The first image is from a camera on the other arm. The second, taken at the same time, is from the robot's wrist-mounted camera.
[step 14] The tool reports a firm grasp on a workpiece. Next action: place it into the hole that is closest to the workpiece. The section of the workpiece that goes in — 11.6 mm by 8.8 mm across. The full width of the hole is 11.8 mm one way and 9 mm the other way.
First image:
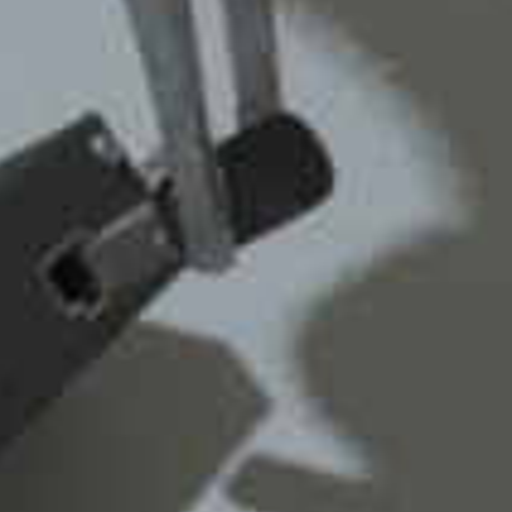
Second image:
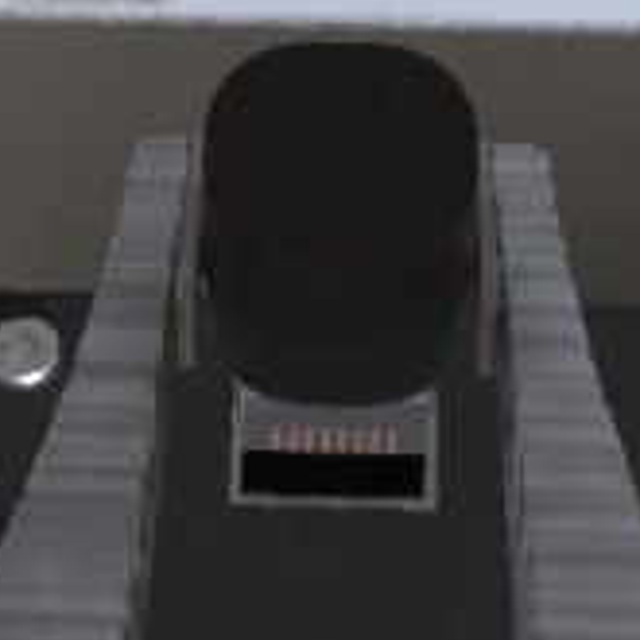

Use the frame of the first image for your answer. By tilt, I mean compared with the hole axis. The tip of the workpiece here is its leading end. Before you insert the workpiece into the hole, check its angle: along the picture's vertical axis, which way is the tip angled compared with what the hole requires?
Down

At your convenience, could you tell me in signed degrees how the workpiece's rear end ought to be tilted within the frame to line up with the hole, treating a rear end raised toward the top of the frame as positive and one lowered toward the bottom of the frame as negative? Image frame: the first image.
-2°

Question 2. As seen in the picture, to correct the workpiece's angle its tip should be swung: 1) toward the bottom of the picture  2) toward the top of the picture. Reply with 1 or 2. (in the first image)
2
